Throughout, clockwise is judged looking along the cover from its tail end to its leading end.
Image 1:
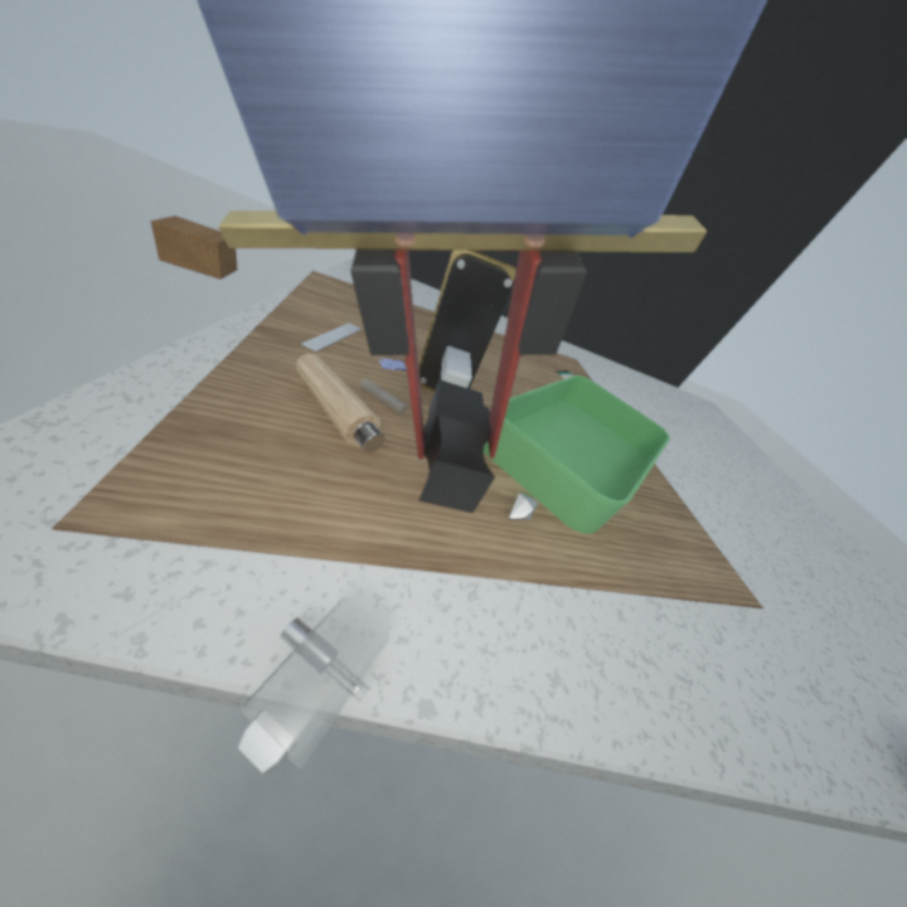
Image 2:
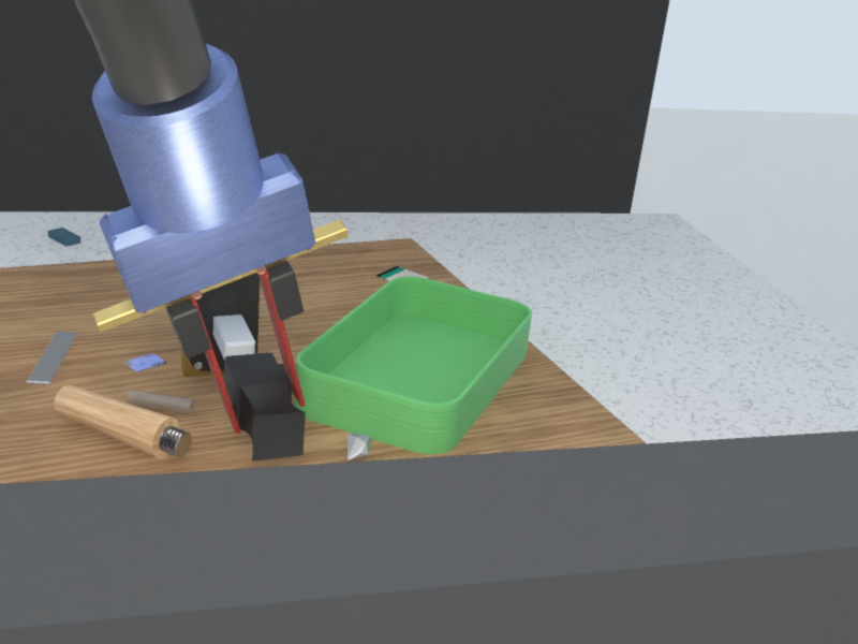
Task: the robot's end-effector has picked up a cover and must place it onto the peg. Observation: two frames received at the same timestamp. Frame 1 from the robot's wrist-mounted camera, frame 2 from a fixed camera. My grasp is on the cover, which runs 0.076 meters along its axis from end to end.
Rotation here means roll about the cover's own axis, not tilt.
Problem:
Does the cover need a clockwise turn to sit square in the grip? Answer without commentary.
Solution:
No
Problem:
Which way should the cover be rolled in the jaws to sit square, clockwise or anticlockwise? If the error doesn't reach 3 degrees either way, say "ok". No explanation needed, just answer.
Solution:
Anticlockwise
